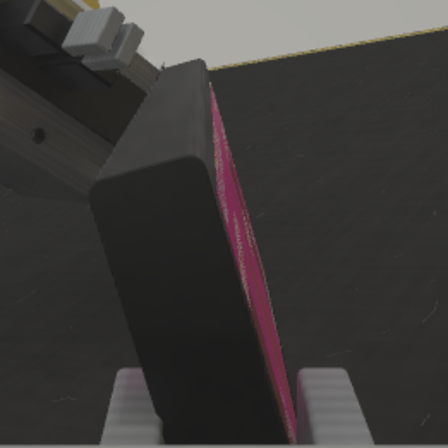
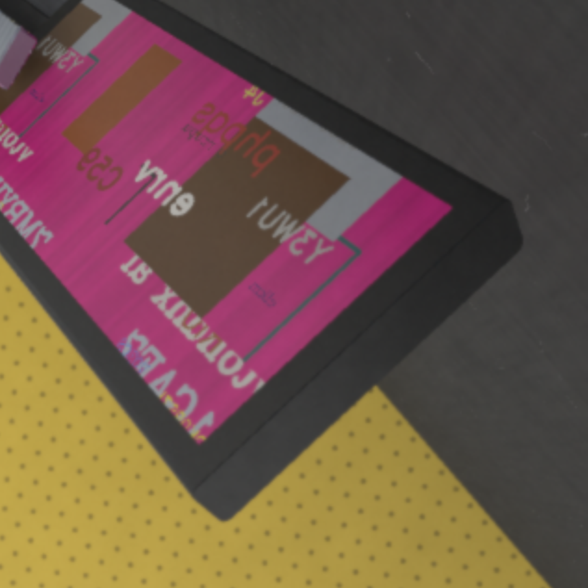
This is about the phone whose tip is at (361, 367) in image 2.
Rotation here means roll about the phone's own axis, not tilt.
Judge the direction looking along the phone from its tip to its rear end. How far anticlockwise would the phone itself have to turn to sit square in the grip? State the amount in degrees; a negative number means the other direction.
15.8
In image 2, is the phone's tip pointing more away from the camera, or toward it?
Toward
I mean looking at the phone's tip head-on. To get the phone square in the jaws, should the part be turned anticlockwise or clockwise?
Anticlockwise
